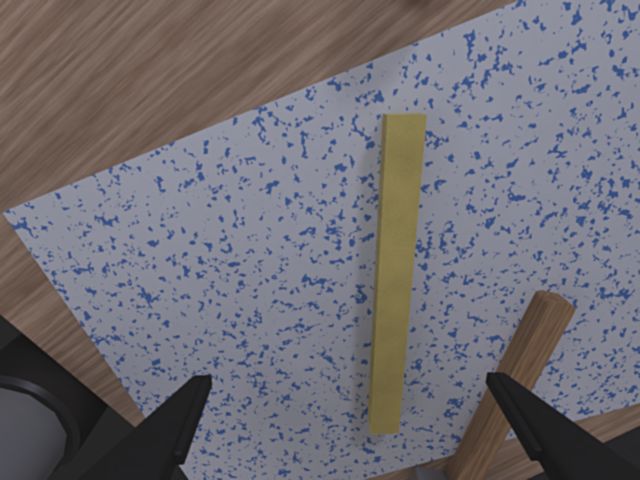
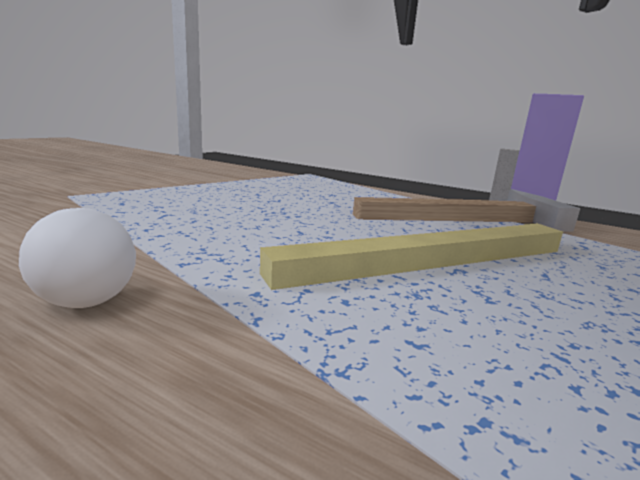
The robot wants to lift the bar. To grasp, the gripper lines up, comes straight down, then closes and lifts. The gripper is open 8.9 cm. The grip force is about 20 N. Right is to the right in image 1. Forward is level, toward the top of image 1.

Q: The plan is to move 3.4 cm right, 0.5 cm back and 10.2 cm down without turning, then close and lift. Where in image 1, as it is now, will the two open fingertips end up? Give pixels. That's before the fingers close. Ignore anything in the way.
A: [317, 264] and [471, 263]

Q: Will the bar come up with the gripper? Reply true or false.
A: false
